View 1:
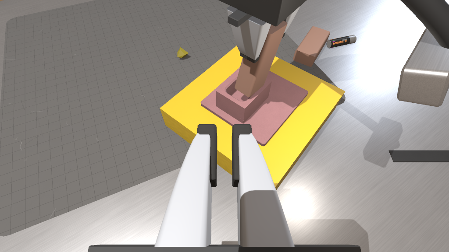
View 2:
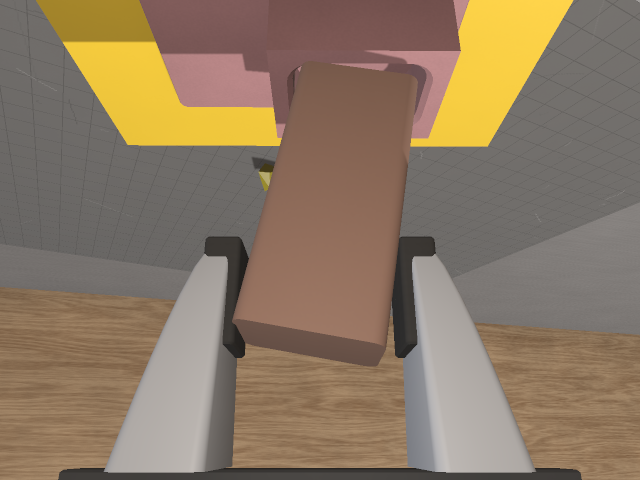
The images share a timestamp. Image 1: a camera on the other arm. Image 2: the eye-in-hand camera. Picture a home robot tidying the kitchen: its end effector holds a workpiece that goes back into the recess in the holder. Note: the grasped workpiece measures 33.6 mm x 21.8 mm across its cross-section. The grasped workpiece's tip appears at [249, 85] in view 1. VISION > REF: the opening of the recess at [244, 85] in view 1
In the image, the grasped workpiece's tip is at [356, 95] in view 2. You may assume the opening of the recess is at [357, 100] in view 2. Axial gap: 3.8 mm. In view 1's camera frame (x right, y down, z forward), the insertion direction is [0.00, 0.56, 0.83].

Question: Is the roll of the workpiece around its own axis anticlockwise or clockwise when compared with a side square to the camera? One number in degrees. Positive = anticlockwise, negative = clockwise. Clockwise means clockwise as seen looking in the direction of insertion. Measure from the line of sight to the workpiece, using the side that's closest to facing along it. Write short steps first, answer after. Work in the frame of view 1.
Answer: Across its leading end, its midline runs from [241, 81] to [257, 90]
Square to the camera, that would run from [240, 83] to [258, 88]
So it's rolled about 23° clockwise
=> -23

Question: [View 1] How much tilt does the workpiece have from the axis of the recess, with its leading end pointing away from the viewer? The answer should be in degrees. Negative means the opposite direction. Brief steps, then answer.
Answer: If it were straight, the workpiece would be seen about 44° from end-on
It's seen about 51° from end-on
Its back end leans 51 - 44 = 7° away from the viewer, so its leading end points toward the viewer
=> -7

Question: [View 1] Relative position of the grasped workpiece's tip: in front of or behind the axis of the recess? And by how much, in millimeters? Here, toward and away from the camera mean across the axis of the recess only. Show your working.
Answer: View 1: leading end at [249, 85], recess at [244, 85]
View 2: leading end at [356, 95], recess at [357, 100]
Let g be the gap along the axis, d the offset away from view 1's camera, and s the offset to the right in view 1
s ≈ 6.2 mm
In view 1 it looks 0.5 mm out along the axis: 0.69 g + 0.72 d - 0.01 s = 0.5
In view 2 it looks -0.2 mm across the axis (right is positive): -0.9 d - 0.44 s = -0.2
Solving: g = 3.7 mm, d = -2.8 mm
=> In front, 2.8 mm

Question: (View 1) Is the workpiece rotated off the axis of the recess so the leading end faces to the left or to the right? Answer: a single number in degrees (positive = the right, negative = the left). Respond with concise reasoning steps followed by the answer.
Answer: Leading end at [249, 85]
30 mm back along its center line: [256, 64]
If it were straight, that would be at [251, 65]
The difference has a component of 4.5 px to the right
At about 0.96 px/mm, that's 4.5 / 0.96 = 4.7 mm
Its back end leans asin(4.7 / 30) = 9° that way, so its leading end points to the left
=> -9

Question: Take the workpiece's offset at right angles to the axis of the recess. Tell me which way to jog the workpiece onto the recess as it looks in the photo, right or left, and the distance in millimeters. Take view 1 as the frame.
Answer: Left, 6.2 millimeters

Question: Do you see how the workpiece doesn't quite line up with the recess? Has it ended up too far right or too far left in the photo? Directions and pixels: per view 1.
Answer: It's ended up too far right.
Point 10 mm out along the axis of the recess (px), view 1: [244, 79]
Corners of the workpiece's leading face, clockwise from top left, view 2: [300, 59], [419, 75], [406, 127], [302, 112]
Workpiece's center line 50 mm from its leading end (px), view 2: [328, 242]
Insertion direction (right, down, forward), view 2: [0.00, -0.92, 0.38]
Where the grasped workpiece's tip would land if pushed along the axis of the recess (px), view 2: [356, 85]
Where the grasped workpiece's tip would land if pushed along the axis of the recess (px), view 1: [249, 88]

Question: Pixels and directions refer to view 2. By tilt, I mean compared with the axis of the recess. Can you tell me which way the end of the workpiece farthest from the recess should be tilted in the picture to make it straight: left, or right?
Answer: Right

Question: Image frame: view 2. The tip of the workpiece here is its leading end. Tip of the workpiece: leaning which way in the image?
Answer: Right
